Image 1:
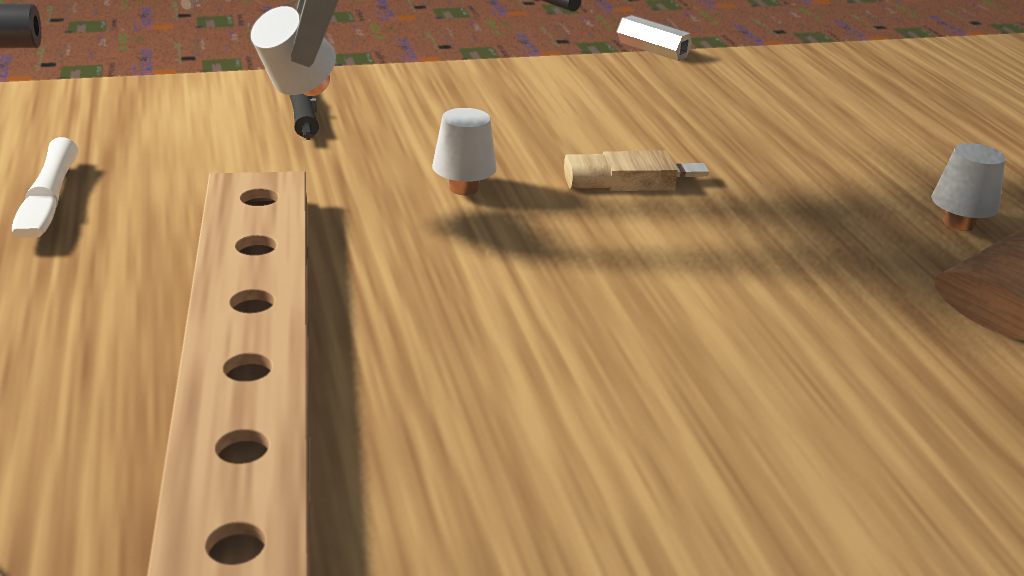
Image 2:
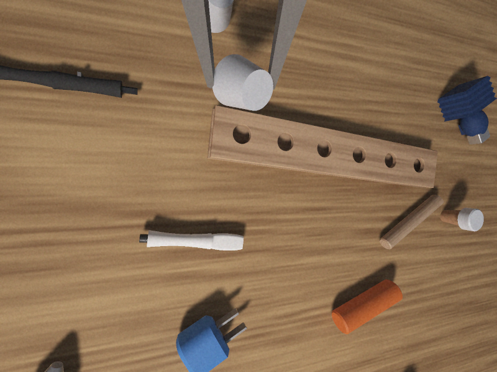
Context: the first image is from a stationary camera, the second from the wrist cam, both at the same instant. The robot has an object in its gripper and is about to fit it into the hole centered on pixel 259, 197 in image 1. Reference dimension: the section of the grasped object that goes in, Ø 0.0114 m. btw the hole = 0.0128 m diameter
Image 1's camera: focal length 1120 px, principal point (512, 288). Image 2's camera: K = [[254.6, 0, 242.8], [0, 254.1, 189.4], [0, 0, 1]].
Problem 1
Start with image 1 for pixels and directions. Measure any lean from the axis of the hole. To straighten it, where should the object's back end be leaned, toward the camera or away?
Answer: It should be leaned away from the camera.
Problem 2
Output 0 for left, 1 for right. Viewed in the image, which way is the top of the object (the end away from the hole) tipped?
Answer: 0
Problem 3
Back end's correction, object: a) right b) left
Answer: a
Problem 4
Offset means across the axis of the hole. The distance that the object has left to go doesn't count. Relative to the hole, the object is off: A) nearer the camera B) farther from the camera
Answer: B
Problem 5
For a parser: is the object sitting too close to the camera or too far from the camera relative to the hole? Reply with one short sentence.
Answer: It is too far from the camera.
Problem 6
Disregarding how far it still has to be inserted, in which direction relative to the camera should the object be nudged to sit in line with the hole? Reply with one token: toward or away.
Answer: toward
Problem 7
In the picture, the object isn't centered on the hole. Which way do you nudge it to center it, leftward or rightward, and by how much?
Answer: Leftward, 21.2 mm
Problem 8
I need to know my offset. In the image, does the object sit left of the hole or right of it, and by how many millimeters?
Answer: Right of it, 21.2 mm
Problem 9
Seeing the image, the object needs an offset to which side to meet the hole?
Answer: The left
